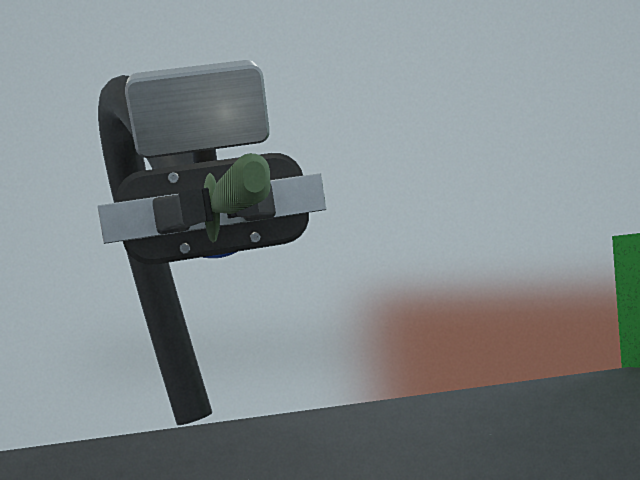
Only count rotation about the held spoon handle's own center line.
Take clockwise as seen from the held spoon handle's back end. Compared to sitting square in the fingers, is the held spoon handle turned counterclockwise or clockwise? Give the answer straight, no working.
Counterclockwise
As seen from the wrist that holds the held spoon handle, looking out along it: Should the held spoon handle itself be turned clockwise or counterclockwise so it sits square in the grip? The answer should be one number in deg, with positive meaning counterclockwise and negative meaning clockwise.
-6
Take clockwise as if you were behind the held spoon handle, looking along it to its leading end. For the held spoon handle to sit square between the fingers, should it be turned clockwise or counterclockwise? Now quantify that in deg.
Clockwise, 6 degrees
